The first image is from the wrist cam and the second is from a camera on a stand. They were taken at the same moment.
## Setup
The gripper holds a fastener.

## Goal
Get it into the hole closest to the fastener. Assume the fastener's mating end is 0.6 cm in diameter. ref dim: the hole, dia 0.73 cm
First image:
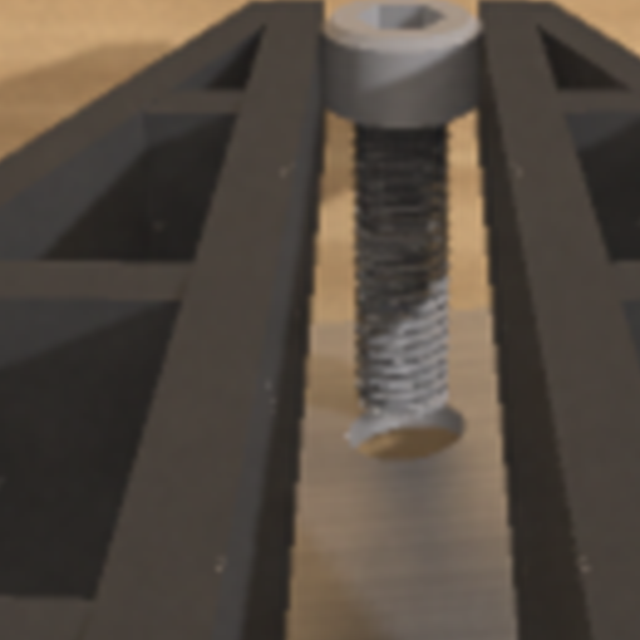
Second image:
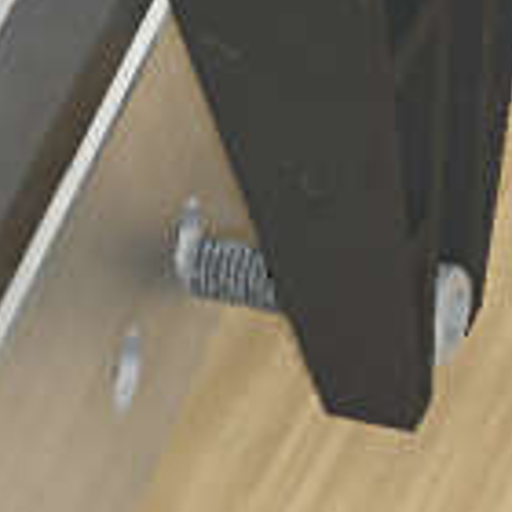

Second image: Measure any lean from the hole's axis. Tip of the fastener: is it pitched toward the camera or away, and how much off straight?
Away, 5°

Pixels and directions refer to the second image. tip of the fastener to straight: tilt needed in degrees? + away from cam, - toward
-5°

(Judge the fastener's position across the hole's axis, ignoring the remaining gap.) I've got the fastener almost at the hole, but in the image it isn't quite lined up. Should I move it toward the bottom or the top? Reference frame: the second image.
top

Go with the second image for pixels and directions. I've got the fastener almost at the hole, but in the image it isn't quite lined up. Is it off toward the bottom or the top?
bottom

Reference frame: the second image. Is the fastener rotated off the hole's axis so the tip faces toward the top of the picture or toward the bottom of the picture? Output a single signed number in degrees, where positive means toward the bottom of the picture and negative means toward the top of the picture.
-4

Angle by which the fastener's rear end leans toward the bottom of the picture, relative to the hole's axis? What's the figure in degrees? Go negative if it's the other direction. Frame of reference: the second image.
+4

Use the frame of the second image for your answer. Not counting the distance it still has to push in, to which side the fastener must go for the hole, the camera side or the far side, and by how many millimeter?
To the camera side, 2.5 mm.

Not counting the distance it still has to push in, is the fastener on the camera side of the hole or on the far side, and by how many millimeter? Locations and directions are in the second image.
On the far side, 2.5 mm.
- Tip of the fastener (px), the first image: (401, 396)
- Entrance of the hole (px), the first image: (406, 429)
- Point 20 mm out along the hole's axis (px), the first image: (371, 127)
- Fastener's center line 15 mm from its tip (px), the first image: (401, 177)
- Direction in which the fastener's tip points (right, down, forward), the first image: [0.00, 0.94, 0.33]
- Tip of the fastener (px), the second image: (195, 265)
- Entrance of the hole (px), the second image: (187, 237)
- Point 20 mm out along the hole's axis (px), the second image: (401, 265)
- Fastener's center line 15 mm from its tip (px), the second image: (349, 296)
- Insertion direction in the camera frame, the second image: [-0.97, -0.12, 0.23]
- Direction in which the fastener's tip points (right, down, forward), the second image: [-0.94, -0.17, 0.31]
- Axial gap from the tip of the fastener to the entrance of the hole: 0.4 mm
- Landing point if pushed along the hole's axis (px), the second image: (191, 265)
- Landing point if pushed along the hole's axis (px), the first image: (402, 402)

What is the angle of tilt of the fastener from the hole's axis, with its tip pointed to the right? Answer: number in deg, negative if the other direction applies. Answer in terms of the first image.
-6
